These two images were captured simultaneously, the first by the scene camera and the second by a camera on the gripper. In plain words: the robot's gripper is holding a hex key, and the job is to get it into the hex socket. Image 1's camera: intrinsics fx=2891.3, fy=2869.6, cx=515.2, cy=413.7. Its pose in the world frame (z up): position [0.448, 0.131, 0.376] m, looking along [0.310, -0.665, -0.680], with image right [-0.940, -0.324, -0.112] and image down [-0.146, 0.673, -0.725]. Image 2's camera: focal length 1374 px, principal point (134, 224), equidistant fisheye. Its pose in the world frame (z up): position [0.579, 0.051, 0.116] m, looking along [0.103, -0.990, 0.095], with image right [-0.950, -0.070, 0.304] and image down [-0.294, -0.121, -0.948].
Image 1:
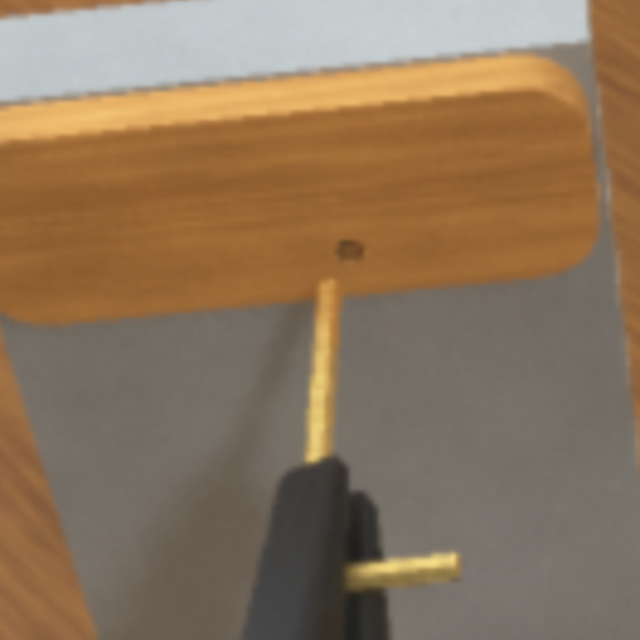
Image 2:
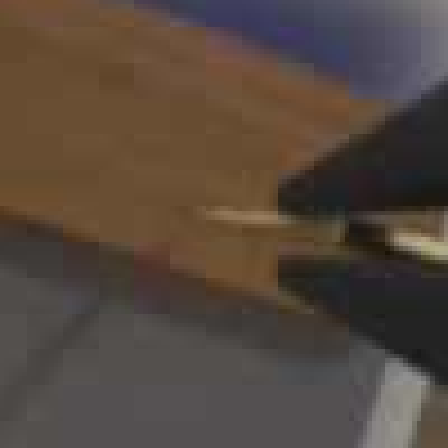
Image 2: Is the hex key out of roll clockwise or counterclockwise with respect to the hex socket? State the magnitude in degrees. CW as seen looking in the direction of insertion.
Can't tell exactly from this view: probably between 3° clockwise and 42° counterclockwise. I'd look again from closer, or from another side.
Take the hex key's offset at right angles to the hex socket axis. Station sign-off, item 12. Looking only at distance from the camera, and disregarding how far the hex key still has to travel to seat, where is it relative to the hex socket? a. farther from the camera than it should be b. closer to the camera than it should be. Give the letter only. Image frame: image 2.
b
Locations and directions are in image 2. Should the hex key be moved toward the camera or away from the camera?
away from the camera
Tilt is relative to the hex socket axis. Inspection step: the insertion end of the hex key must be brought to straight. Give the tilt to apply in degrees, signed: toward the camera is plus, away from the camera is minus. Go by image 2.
3°
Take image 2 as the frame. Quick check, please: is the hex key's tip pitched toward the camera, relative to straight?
No
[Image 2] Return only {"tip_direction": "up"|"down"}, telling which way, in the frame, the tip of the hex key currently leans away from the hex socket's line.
{"tip_direction": "up"}
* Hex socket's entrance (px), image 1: (349, 252)
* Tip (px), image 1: (329, 287)
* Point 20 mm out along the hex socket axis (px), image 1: (346, 353)
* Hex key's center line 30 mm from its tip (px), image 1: (318, 455)
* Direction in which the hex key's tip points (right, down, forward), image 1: [0.00, -0.72, 0.69]
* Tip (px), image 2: (204, 220)
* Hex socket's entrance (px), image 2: (211, 220)
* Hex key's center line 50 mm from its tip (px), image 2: (351, 233)
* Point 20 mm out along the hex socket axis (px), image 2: (265, 217)
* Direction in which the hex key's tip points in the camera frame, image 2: [-0.22, -0.03, 0.98]
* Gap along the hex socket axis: 0.0055 m
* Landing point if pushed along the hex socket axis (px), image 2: (191, 220)
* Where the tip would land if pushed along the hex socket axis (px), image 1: (331, 260)
